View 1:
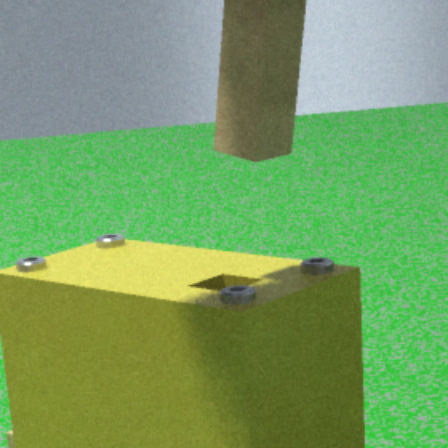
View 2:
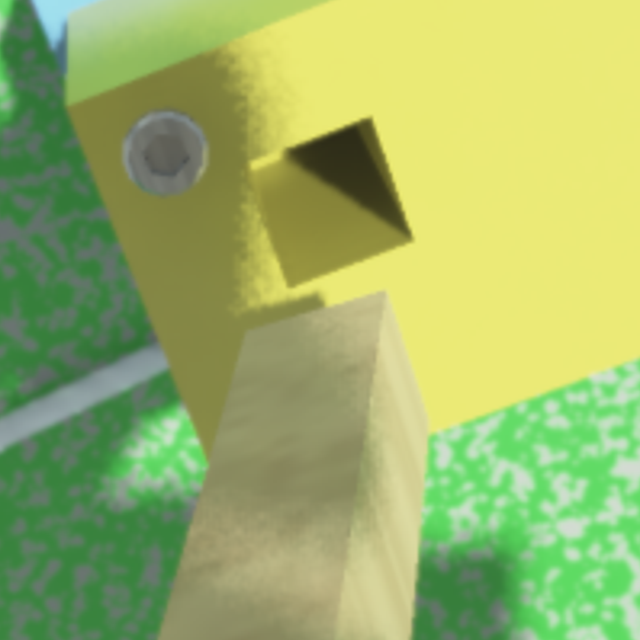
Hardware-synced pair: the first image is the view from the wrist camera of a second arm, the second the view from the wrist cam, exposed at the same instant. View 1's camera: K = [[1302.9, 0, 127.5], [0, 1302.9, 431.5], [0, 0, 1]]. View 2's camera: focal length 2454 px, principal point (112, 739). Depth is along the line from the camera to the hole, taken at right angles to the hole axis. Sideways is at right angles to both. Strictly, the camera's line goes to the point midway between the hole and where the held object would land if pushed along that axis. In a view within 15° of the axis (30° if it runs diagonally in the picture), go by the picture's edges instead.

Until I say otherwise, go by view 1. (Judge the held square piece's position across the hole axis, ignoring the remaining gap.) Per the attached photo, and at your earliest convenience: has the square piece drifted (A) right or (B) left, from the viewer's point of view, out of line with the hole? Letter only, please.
A
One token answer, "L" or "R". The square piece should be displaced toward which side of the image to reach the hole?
L
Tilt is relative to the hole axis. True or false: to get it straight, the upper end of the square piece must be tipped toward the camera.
False
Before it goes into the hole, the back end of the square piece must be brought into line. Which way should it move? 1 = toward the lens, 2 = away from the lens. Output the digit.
2
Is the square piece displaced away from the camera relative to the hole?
Yes
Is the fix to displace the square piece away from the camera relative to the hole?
No
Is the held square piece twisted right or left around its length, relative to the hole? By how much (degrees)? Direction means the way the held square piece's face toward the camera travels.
left, 1°
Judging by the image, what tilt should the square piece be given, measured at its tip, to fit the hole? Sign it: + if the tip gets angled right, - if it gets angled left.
8°
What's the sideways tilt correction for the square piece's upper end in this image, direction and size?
Left, 8°
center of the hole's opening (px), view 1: (225, 282)
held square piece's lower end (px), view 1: (252, 152)
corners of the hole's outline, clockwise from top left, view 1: (186, 286), (222, 273), (264, 279), (228, 292)
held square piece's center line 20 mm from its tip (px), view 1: (262, 33)
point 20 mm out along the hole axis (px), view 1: (218, 170)
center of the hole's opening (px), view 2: (329, 203)
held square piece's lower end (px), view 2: (338, 376)
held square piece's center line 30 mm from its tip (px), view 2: (302, 570)
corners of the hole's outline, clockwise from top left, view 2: (241, 165), (371, 115), (415, 241), (287, 290)
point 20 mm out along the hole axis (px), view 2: (357, 274)
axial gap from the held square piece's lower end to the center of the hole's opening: 22.4 mm
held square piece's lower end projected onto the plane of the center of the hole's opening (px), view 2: (309, 287)
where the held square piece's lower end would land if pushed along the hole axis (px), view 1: (259, 278)
